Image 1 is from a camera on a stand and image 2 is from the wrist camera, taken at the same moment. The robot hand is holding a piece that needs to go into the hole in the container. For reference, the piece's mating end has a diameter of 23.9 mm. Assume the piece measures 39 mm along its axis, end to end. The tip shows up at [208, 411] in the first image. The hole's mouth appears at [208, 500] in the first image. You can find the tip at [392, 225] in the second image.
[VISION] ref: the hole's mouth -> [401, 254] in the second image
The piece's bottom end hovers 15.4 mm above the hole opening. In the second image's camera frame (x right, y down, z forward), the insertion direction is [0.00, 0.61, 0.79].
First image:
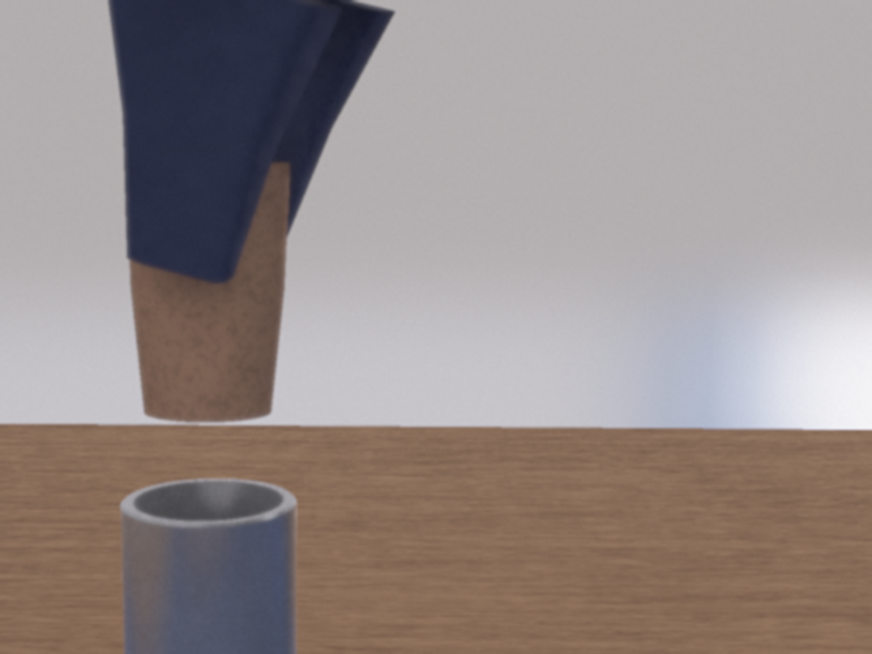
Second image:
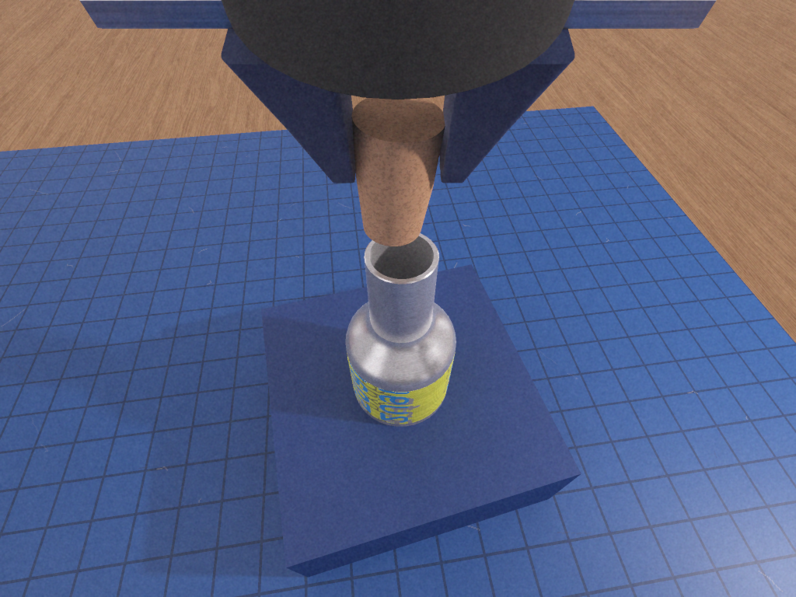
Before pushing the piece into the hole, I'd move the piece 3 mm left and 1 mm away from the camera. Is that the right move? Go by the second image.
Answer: Not yet. That move goes the wrong way. Swing the piece's rear end 3 deg left, pivoting on its tip. Shift the piece 3 mm right and 1 mm away from the camera. Then push it straight in.
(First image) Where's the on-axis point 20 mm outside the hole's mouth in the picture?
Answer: [206, 378]
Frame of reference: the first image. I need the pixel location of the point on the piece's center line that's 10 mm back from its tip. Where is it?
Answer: [208, 349]
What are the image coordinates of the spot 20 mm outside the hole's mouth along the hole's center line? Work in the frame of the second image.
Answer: [402, 213]
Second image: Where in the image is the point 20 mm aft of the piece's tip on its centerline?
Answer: [395, 176]
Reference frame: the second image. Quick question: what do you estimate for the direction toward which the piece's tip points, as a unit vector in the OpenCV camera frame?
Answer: [-0.06, 0.61, 0.79]
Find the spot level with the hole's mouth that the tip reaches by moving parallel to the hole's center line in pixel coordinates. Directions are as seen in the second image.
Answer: [392, 256]
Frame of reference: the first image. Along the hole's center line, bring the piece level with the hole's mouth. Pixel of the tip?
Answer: [209, 506]
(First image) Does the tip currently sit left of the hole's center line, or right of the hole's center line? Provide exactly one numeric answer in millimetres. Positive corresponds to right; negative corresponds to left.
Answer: 0
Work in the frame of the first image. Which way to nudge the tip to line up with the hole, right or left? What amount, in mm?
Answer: 0 mm
